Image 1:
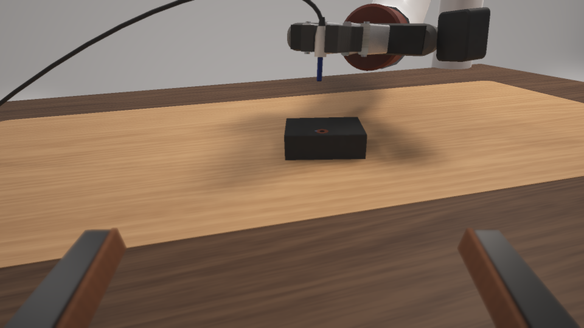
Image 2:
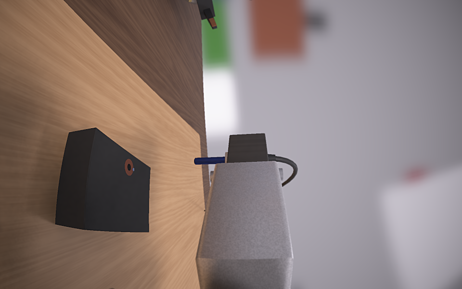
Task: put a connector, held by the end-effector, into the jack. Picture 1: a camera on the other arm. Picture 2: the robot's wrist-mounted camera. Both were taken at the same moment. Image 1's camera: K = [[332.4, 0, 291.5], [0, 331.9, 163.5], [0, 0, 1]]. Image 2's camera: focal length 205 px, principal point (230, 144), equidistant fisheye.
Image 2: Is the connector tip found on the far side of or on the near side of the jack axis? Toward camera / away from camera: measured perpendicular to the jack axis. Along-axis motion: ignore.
Far side
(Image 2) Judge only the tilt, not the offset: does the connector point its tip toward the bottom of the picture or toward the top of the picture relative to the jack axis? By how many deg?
3° up
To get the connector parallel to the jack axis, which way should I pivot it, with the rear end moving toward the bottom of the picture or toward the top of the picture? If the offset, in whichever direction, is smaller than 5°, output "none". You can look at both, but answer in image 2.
none
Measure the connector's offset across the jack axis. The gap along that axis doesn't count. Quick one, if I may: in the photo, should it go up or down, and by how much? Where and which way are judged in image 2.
Down, 0.9 mm
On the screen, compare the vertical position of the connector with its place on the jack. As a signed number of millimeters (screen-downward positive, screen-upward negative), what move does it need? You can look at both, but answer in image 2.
+0.9 mm
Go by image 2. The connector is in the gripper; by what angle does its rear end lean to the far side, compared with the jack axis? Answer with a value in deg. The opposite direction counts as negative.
-4
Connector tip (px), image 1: (319, 81)
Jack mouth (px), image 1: (322, 131)
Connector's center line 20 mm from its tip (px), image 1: (320, 53)
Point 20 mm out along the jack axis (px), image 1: (322, 107)
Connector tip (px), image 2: (194, 161)
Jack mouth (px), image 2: (129, 167)
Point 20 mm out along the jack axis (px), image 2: (158, 165)
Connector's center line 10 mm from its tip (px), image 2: (211, 160)
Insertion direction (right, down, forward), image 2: [-1.00, 0.09, 0.04]
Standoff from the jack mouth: 41.1 mm
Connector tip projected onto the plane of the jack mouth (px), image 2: (131, 165)
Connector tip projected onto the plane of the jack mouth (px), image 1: (318, 132)
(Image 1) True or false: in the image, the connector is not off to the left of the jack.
False
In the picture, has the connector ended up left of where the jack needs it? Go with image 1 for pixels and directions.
Yes
